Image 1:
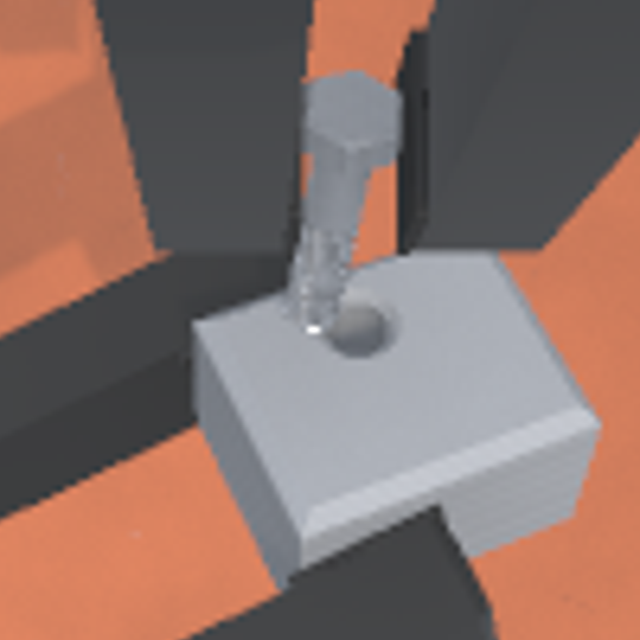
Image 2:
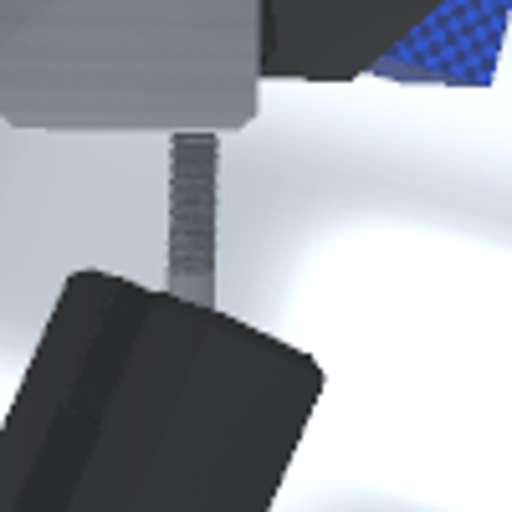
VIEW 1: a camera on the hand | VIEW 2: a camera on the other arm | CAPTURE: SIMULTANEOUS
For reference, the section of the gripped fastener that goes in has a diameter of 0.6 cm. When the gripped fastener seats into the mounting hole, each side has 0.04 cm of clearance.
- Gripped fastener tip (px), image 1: (312, 311)
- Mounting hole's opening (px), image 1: (357, 322)
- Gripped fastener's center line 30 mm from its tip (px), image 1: (351, 116)
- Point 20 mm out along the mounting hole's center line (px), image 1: (368, 206)
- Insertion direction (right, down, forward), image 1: [-0.01, 0.54, 0.84]
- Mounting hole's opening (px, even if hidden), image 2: (170, 124)
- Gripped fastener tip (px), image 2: (194, 135)
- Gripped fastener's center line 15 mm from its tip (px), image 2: (191, 259)
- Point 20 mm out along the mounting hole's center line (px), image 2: (167, 288)
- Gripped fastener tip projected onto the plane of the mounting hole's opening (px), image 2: (194, 126)
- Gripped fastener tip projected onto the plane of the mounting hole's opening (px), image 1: (311, 317)

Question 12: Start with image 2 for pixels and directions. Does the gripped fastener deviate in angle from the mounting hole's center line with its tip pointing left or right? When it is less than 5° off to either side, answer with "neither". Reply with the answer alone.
neither

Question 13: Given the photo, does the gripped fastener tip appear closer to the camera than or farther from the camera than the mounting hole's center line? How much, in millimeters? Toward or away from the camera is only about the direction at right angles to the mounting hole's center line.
Closer, 4.0 mm

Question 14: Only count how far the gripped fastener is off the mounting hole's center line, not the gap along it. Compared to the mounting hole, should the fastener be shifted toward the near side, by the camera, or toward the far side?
Toward the far side, 4.0 mm.

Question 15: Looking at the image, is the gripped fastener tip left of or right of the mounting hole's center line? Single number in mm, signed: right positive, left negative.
2.9

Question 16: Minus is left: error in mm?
2.9 mm

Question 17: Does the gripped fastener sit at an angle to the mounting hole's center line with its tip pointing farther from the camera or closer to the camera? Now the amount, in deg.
Closer, 5.9°
